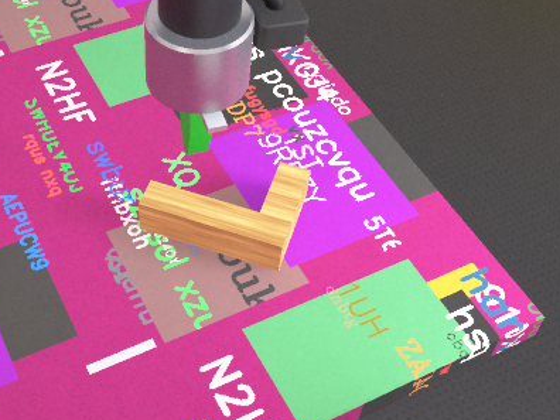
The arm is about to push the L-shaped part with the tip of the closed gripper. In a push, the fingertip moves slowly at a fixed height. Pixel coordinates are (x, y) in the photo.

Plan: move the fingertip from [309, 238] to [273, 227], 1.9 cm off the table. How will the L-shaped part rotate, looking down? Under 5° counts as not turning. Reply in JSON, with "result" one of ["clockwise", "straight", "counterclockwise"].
{"result": "straight"}
